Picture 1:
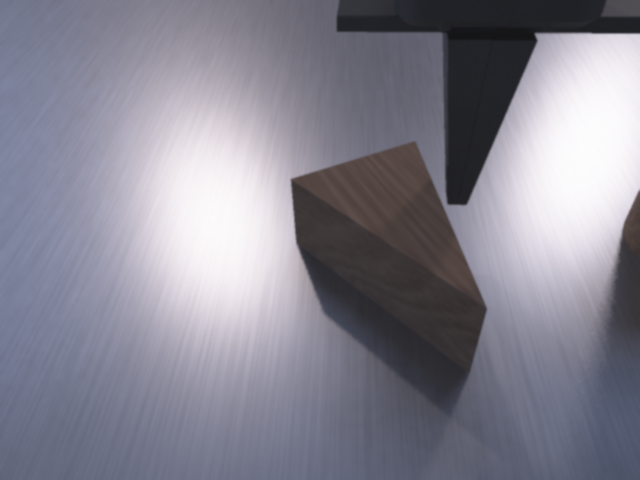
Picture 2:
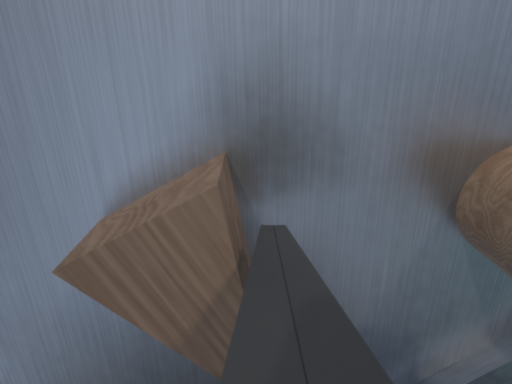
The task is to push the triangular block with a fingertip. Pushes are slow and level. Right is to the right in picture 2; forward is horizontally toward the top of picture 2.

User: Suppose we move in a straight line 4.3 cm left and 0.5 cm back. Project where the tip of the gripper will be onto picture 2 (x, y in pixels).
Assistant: (158, 246)

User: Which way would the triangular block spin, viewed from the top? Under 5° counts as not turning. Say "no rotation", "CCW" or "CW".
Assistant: CCW

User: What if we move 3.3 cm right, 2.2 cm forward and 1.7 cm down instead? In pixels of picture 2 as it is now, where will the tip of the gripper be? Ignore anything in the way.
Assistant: (351, 166)

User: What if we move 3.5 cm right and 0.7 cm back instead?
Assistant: (361, 250)

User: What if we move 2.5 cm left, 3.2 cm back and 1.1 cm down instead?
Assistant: (213, 285)
